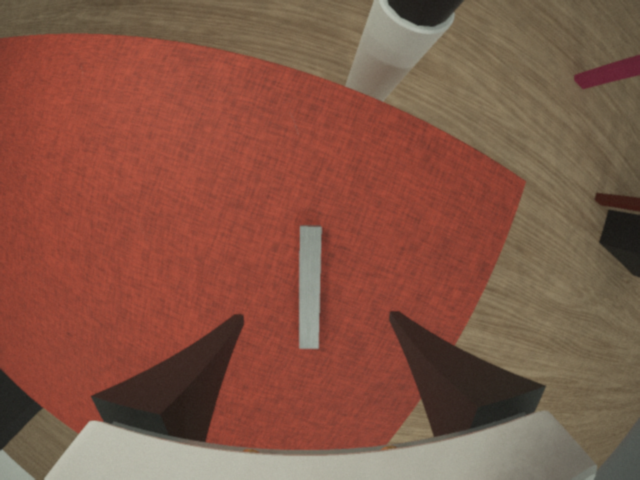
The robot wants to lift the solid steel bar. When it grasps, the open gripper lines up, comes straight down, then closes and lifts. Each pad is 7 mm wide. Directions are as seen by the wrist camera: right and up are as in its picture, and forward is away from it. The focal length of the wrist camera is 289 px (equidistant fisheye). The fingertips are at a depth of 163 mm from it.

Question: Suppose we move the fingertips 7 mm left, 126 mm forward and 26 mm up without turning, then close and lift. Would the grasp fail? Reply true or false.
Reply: false

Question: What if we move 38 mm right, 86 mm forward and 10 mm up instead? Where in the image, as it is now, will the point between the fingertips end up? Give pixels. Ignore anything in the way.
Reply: (361, 280)

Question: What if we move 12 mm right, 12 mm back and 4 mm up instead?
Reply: (338, 317)

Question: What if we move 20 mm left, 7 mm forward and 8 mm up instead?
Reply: (283, 303)

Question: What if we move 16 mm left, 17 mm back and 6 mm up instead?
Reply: (285, 316)
